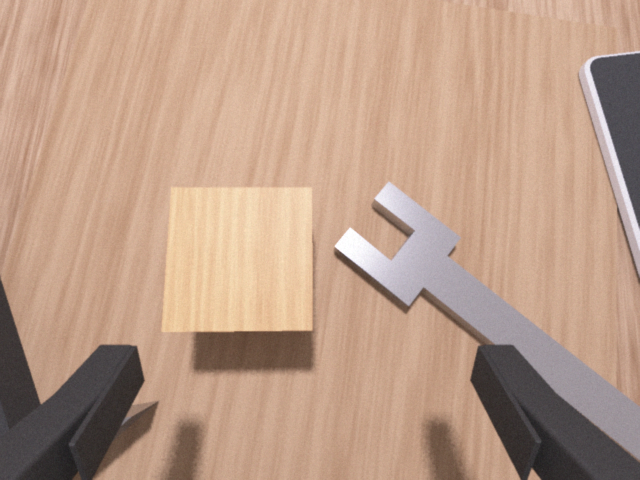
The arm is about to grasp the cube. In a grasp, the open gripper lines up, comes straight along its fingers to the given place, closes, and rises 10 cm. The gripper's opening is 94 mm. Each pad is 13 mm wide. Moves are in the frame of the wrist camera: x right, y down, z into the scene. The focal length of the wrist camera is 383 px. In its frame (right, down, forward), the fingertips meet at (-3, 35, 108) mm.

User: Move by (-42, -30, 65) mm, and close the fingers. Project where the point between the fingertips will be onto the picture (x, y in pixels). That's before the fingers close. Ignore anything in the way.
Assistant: (221, 251)

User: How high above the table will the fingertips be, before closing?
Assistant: 36 mm

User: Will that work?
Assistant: Yes
